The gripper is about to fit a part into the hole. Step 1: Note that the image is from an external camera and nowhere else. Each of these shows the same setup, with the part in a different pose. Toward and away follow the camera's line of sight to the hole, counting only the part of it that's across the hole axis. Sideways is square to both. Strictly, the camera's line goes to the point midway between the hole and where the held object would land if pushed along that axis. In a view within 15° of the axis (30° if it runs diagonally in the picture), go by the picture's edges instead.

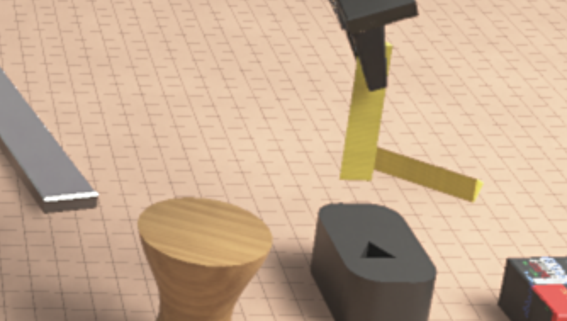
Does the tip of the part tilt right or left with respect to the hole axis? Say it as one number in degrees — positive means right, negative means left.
0
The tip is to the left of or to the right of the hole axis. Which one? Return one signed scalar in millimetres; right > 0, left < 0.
-11
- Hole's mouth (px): (375, 252)

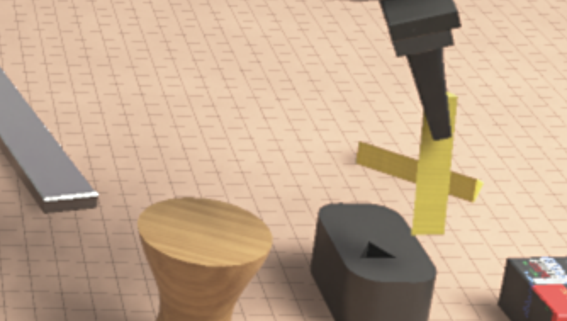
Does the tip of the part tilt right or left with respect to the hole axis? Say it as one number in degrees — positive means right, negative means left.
4
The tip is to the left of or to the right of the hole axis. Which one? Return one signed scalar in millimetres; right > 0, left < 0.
14
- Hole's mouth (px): (375, 252)

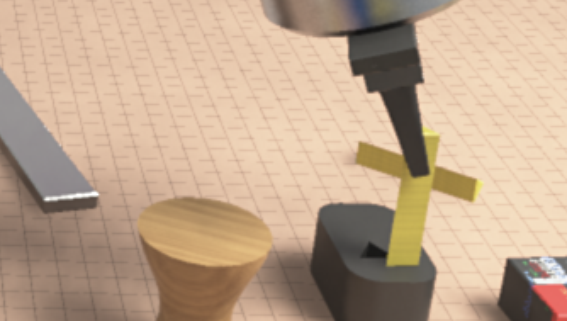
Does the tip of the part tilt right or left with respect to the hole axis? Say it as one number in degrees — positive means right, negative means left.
0
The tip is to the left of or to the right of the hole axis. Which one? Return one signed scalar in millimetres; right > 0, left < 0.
8
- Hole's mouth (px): (375, 252)

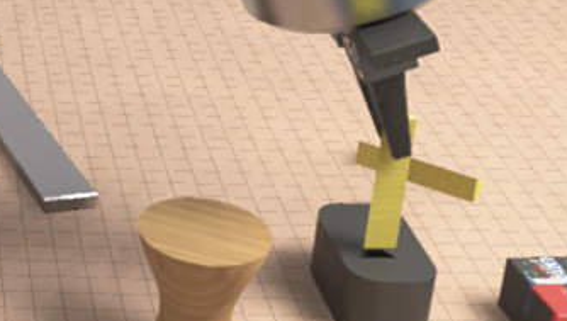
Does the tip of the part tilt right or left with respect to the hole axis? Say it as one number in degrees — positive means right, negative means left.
0
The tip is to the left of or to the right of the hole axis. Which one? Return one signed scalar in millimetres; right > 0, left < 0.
0
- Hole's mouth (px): (375, 252)

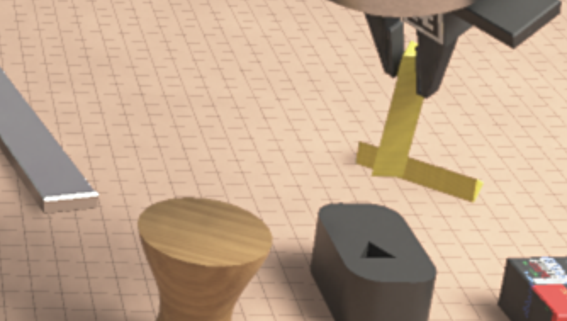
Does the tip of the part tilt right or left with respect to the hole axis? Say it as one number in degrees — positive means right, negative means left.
-5
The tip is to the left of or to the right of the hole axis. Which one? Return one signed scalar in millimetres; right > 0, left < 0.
-1
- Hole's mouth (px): (375, 252)
